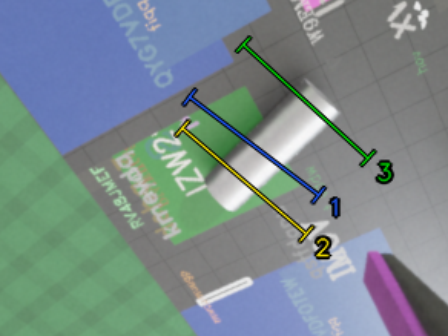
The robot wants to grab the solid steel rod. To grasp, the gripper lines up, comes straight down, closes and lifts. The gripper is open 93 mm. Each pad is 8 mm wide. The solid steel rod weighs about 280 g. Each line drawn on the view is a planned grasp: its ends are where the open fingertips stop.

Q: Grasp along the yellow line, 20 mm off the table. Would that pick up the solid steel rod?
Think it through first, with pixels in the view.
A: Open fingertips: [182, 128] and [306, 233]
Way in: clear.
The fingers overlap it by 5 mm from their tips.
They meet a corner or a slope.
That's too steep for friction to hold.
Answer: No.
